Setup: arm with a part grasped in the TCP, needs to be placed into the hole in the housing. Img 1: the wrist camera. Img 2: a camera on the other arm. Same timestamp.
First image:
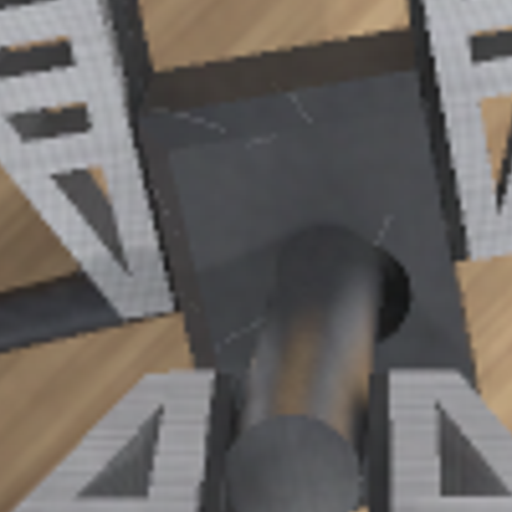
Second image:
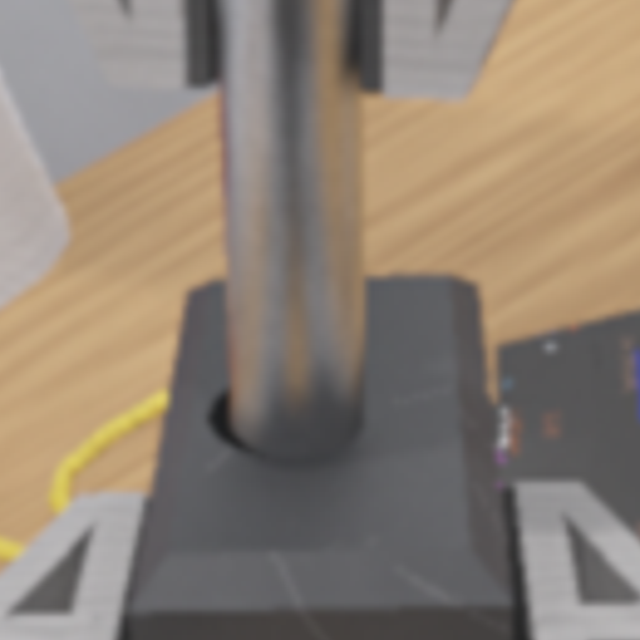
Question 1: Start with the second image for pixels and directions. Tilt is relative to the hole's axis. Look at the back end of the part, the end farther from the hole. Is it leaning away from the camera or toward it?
Toward it
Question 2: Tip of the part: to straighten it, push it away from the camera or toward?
Toward
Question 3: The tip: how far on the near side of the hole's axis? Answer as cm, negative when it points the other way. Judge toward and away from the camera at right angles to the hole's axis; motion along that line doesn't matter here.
0.3
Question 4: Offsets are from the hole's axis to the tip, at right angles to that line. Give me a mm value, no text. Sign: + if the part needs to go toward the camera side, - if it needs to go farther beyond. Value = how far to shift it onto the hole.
-3
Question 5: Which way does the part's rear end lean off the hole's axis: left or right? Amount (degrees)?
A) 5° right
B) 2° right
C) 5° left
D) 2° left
B
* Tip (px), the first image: [328, 276]
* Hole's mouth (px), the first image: [351, 295]
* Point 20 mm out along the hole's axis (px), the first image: [348, 402]
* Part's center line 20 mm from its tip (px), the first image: [311, 374]
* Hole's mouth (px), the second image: [279, 413]
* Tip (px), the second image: [298, 418]
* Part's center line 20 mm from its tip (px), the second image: [293, 160]
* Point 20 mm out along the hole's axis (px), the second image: [263, 154]
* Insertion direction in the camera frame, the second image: [0.04, 0.89, 0.45]
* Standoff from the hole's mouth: 0.1 cm
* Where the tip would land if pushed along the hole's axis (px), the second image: [299, 432]
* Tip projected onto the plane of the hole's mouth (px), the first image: [329, 271]
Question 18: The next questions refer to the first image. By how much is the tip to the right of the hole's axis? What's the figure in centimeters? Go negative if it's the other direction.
-0.2
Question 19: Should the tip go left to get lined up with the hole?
No
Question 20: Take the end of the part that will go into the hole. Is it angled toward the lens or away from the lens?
Away from the lens
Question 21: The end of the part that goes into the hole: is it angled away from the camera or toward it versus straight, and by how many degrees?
Away from the camera, 2°
